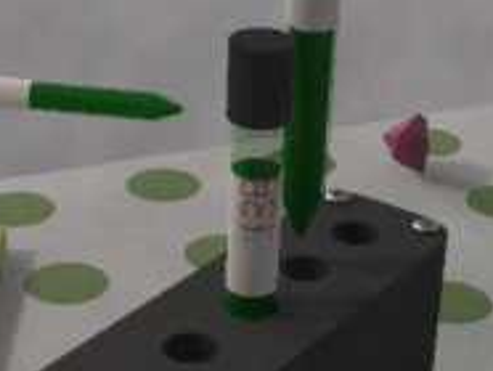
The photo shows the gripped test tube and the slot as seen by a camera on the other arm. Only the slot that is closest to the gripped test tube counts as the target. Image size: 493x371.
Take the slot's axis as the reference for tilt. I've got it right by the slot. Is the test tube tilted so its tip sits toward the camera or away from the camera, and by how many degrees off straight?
Tip away from the camera, 8°

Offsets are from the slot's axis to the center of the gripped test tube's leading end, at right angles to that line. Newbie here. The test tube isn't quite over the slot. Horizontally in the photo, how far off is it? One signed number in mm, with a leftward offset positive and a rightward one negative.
+1.7 mm

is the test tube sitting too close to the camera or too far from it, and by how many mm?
too far from the camera, 2.3 mm
